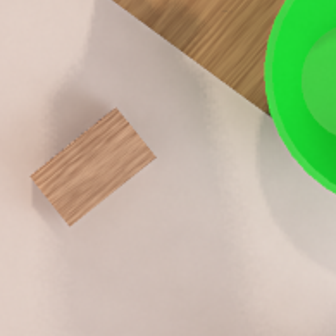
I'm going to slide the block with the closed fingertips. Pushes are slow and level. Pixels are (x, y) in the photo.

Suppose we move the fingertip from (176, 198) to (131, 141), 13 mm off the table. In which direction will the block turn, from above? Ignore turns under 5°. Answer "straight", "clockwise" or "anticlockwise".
anticlockwise
